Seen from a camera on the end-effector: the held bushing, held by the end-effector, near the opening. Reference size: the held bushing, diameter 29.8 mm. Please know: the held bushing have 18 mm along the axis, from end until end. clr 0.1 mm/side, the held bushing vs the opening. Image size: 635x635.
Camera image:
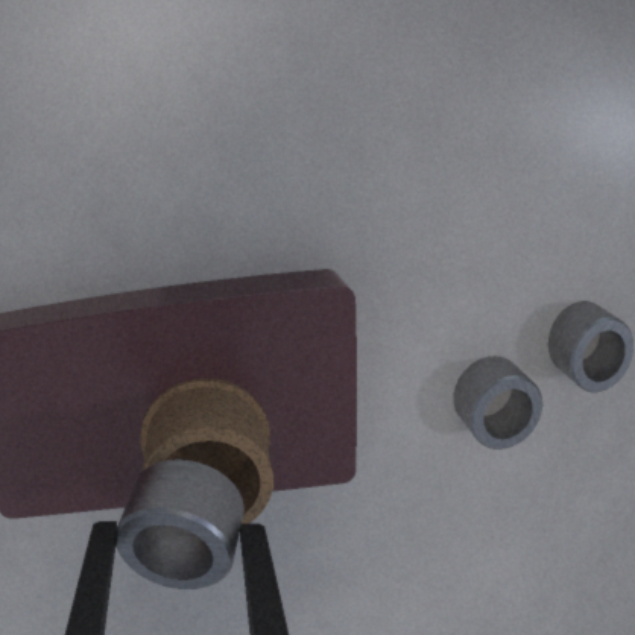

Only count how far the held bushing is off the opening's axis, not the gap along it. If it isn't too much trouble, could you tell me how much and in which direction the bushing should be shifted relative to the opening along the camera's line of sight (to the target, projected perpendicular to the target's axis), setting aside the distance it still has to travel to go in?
4.3 mm away from the camera

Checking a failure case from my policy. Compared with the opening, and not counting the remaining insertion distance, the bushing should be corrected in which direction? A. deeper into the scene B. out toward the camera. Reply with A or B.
A

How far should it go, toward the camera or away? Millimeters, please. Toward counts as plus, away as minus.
-4.3 mm

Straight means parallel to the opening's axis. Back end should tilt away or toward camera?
toward

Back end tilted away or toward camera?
away

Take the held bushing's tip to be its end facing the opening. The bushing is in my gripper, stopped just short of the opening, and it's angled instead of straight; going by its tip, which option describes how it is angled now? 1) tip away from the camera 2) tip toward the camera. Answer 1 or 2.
2

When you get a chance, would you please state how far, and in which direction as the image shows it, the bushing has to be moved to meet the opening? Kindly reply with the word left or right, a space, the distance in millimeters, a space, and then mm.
right 5.7 mm

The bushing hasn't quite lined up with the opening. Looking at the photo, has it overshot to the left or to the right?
It has overshot to the left.

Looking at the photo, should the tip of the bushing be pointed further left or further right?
It should be pointed further left.
